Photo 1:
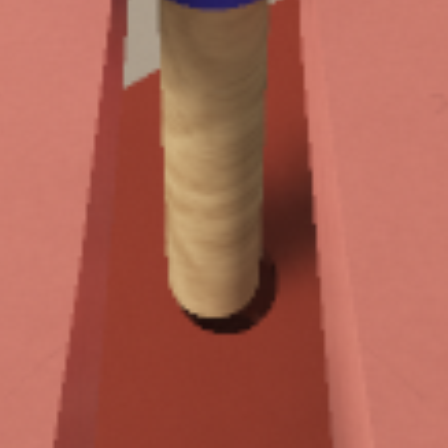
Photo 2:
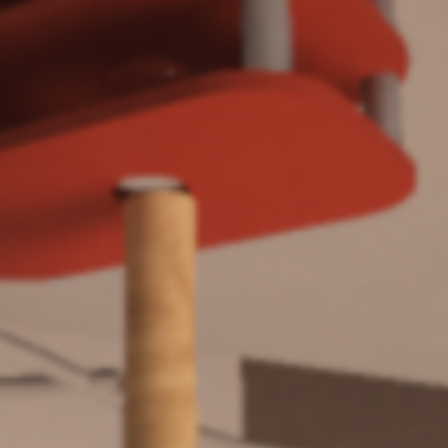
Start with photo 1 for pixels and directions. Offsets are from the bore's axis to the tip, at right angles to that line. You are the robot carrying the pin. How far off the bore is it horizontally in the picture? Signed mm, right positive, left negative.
-1.2 mm

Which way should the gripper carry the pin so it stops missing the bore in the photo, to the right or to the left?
It should carry it to the right.

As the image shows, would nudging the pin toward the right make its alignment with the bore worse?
No
